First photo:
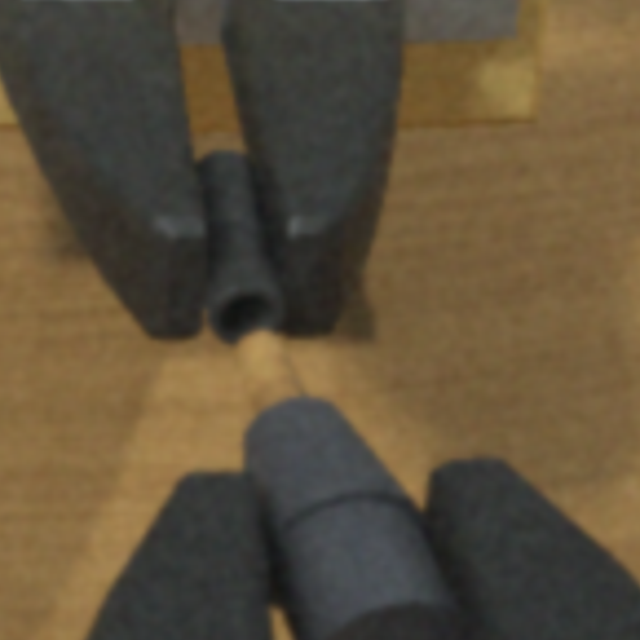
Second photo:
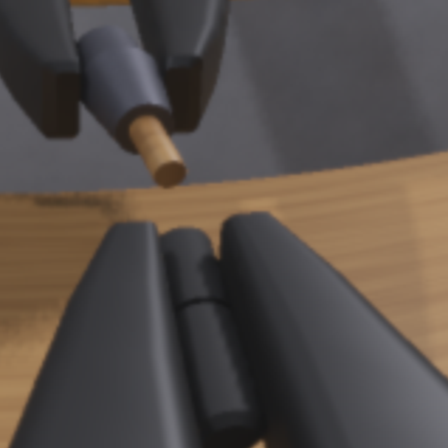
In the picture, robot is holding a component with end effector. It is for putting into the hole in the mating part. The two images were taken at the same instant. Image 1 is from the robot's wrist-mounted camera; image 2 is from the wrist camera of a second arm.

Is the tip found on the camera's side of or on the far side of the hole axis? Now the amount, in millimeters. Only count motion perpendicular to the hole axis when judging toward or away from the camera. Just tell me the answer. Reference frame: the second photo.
4 mm to the camera's side
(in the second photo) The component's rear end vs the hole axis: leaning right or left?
Left
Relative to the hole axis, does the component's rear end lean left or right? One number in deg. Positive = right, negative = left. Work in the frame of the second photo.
-8
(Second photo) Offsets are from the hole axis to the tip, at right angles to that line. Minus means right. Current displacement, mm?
-1 mm
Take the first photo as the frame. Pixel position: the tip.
(258, 351)
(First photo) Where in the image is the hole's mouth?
(247, 318)
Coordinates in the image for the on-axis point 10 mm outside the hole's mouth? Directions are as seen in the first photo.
(255, 367)
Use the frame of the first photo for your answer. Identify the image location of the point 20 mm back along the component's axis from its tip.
(309, 473)
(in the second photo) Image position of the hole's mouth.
(180, 248)
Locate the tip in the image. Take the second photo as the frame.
(170, 174)
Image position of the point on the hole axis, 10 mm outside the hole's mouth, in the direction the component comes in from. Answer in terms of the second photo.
(170, 207)
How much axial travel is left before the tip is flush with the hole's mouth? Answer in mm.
13 mm
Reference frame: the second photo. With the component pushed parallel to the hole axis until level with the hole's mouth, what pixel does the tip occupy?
(184, 226)
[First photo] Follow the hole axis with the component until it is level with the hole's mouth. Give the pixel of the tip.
(247, 287)
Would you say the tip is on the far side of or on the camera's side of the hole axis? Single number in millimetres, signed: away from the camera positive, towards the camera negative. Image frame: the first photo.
-4
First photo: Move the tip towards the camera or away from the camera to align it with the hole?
Away
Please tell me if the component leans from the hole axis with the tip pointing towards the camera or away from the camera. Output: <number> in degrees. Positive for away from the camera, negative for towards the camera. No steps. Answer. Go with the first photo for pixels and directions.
-4
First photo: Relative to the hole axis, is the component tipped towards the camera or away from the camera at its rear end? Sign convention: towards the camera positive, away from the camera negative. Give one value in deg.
-4
